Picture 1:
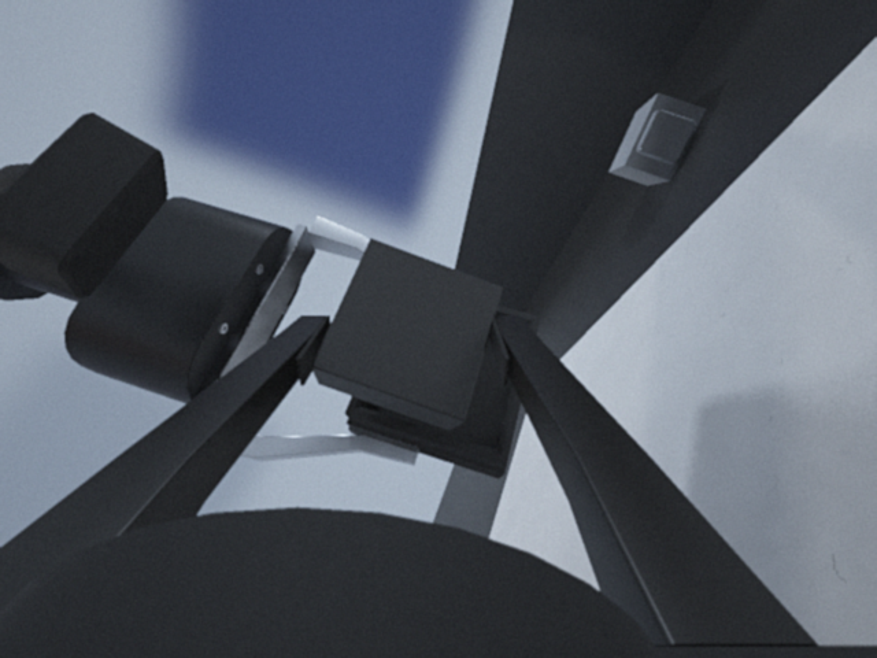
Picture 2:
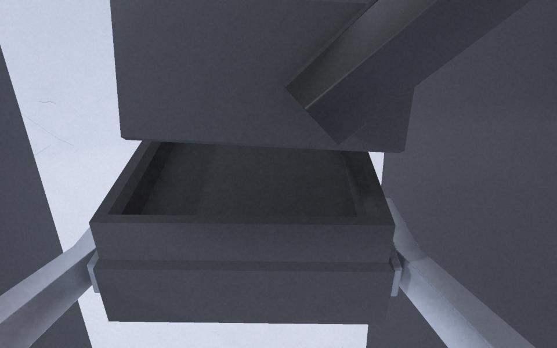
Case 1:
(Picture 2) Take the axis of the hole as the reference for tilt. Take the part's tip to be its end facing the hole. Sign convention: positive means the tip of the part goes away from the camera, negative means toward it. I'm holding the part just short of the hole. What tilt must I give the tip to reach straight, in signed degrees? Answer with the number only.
11

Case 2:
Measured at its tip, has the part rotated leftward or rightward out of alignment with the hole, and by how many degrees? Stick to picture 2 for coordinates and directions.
Leftward, 3°

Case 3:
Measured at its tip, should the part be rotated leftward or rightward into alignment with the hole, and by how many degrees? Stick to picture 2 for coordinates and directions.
Rightward, 3°

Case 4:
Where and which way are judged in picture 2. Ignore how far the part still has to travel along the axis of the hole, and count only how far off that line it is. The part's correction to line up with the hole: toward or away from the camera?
Away

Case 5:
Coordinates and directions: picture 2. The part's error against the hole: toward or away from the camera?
Toward

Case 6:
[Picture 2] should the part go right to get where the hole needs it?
no

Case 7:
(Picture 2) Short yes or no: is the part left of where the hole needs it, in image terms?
No

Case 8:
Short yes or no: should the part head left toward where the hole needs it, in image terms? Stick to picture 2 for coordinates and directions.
Yes
